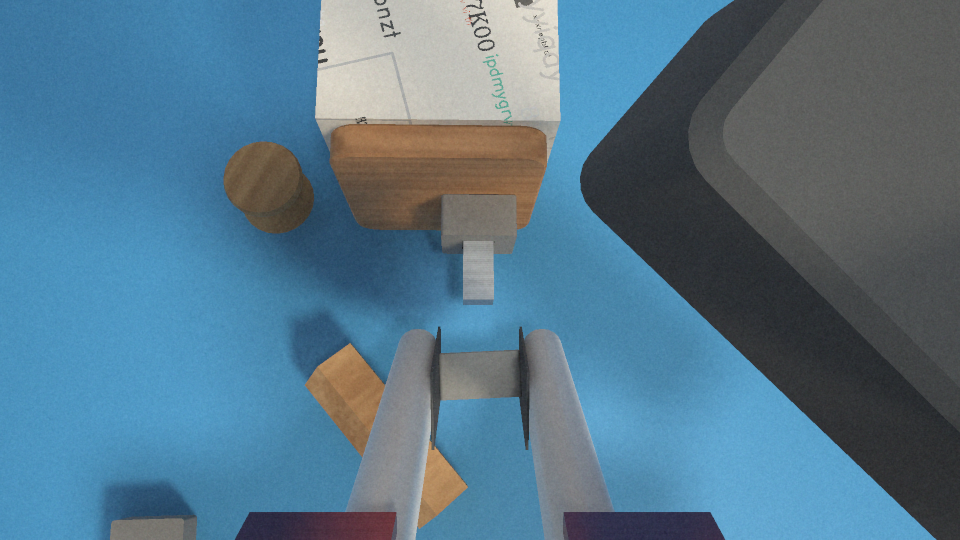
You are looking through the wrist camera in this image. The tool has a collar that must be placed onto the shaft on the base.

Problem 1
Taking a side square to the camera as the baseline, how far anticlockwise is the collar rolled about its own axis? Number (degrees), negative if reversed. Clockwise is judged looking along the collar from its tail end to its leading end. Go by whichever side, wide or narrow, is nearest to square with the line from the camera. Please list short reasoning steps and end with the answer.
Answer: Across its leading end, its midline runs from (440, 354) to (517, 351)
Square to the camera, that would run from (440, 354) to (517, 351)
So it's rolled about 0°
=> 0
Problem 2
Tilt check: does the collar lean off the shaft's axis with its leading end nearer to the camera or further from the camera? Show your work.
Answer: If it were straight, the collar would be seen about 83° from end-on
It's seen about 88° from end-on
Its tail end leans 88 - 83 = 5° further from the camera, so its leading end points nearer to the camera
=> Nearer
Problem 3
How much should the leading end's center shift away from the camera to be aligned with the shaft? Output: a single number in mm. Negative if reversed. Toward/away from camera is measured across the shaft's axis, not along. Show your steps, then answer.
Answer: Leading end at (478, 353), shaft at (478, 302)
Gap along the axis ≈ 13.3 mm
Pushed straight on, it lands at (478, 298)
Its miss has a component of 4.4 px nearer to the camera
Scale that way ≈ 0.76 px/mm
Offset = 4.4 / 0.76 = 5.8 mm
=> 5.8
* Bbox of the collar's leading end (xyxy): [438, 349, 519, 356]
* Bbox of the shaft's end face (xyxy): [462, 299, 493, 305]
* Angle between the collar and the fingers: 68°
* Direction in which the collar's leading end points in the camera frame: [-0.05, -0.99, 0.15]
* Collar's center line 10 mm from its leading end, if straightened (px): (478, 395)
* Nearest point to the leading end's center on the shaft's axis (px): (478, 355)
